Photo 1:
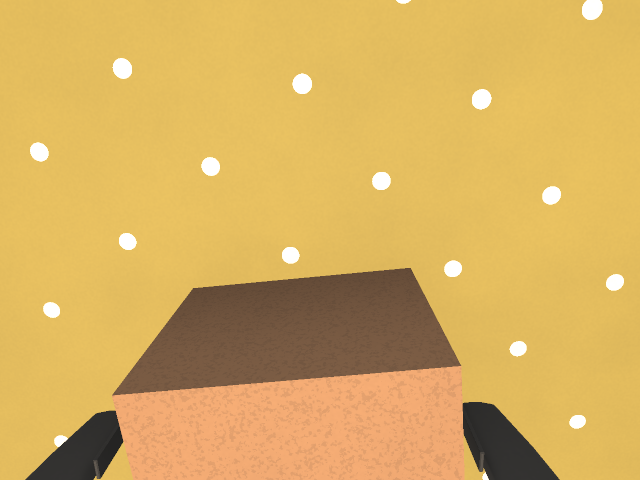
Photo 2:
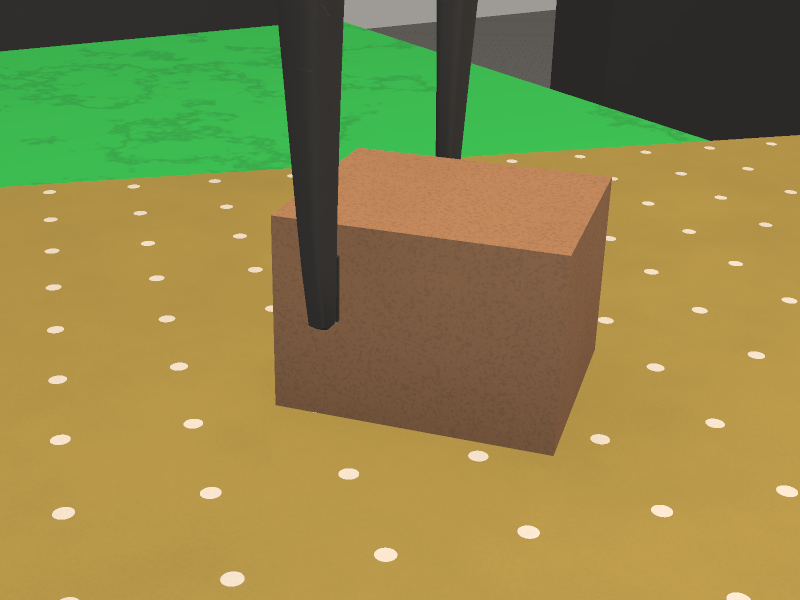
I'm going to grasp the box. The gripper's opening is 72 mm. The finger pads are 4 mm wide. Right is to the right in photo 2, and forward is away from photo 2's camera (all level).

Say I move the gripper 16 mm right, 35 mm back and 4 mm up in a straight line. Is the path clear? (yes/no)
no
